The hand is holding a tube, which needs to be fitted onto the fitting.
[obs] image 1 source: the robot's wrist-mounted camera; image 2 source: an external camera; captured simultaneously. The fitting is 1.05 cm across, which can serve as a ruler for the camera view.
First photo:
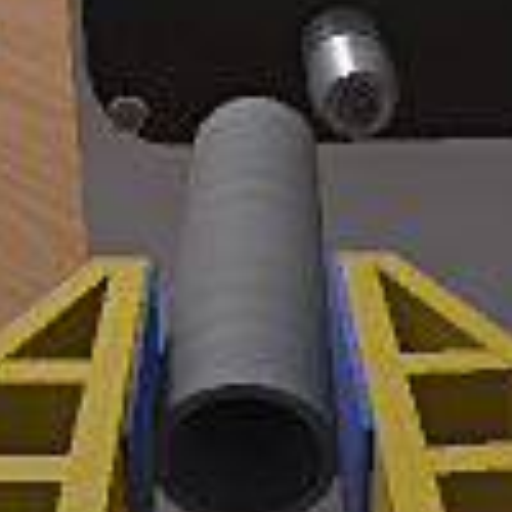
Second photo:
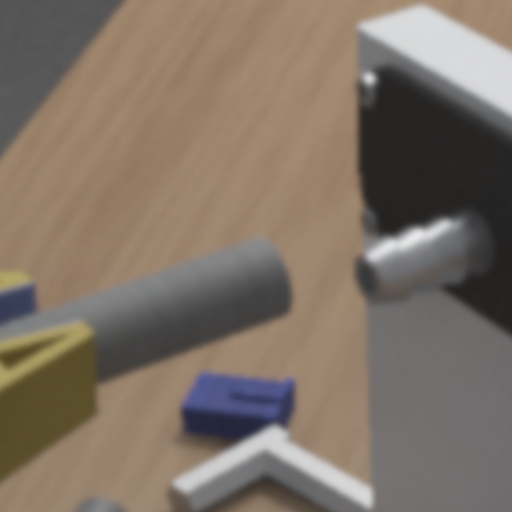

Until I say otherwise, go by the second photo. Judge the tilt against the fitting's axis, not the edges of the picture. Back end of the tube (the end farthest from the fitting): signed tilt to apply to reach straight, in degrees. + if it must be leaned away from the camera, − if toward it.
-3°

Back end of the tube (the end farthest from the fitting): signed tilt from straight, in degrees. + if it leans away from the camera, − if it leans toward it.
3°

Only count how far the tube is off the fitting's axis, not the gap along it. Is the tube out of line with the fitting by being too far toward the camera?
No

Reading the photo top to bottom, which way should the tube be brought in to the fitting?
Toward the bottom

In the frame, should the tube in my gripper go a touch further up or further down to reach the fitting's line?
down
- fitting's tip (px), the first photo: [358, 105]
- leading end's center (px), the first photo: [255, 153]
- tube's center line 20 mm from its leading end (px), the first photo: [251, 247]
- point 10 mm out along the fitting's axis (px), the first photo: [368, 139]
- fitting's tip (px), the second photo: [367, 280]
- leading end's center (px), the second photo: [272, 276]
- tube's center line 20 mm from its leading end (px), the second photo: [160, 316]
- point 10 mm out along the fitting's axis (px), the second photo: [314, 299]
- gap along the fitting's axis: 10.0 mm
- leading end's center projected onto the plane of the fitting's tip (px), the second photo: [325, 257]
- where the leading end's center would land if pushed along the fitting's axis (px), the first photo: [253, 118]
